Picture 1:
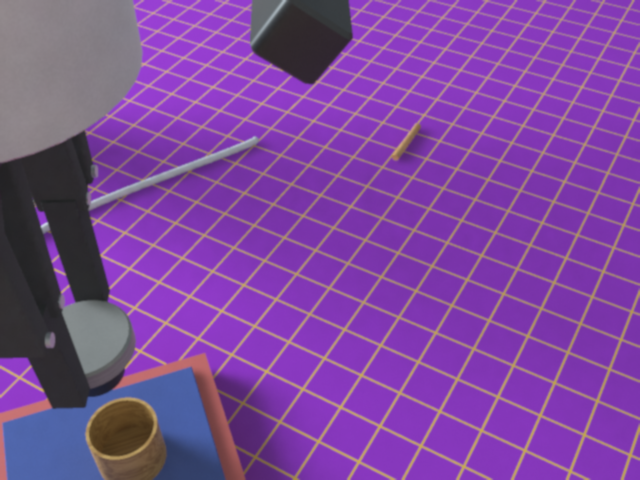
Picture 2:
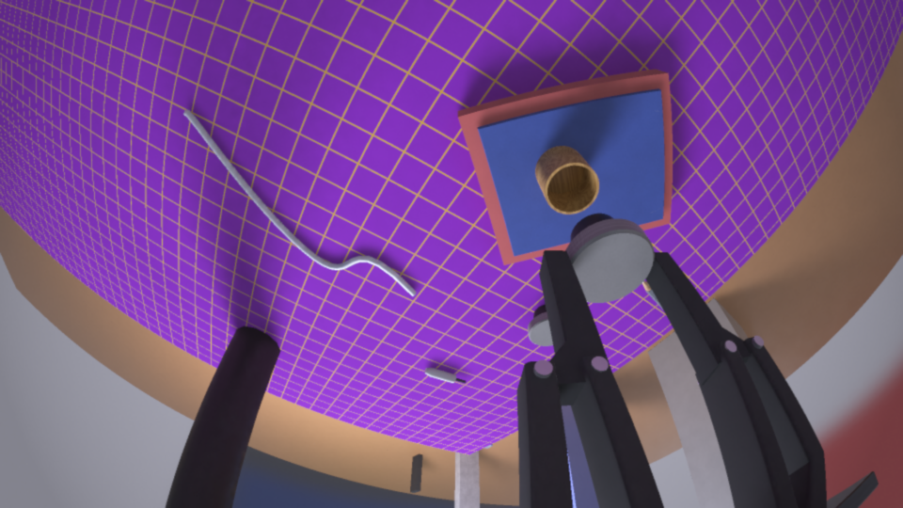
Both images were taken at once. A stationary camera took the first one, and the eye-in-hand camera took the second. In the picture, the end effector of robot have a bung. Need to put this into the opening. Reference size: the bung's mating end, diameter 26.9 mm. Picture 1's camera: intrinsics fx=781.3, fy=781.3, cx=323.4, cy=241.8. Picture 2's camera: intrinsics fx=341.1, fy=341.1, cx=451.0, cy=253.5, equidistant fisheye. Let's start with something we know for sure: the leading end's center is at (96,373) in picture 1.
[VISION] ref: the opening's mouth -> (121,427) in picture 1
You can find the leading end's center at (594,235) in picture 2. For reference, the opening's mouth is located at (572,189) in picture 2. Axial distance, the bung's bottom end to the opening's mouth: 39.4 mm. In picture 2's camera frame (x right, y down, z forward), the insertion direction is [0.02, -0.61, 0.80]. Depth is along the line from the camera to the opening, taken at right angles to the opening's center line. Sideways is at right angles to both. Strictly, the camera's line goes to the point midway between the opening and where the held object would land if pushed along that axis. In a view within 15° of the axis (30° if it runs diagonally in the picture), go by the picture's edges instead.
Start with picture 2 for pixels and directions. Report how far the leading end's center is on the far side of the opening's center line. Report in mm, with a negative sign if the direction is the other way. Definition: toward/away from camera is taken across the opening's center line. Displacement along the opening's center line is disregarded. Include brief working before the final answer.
Picture 2: leading end at (594,235), opening at (572,189)
Picture 1: leading end at (96,373), opening at (121,427)
Let g be the gap along the axis, d the offset away from picture 2's camera, and s the offset to the right in picture 2
s ≈ -1.9 mm
In picture 2 it looks 21.8 mm out along the axis: 0.53 g + 0.85 d + 0.01 s = 21.8
In picture 1 it looks 23.6 mm out along the axis: 0.57 g - 0.19 d - 0.8 s = 23.6
Solving: g = 39.2 mm, d = 1.3 mm
=> 1.3

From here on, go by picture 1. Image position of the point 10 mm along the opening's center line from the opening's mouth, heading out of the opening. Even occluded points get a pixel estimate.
(116,414)

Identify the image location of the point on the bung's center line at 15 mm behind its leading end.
(86,350)

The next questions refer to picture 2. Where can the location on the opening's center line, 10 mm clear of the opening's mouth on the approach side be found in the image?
(578,198)

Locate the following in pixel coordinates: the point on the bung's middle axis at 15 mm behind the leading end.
(605,256)

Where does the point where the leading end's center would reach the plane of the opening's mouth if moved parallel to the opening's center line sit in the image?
(570,193)

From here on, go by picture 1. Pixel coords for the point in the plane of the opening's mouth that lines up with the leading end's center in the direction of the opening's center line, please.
(116,426)

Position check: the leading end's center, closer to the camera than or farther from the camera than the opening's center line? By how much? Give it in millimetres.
1.6 mm farther

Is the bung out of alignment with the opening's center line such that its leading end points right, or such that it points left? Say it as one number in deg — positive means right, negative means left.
1
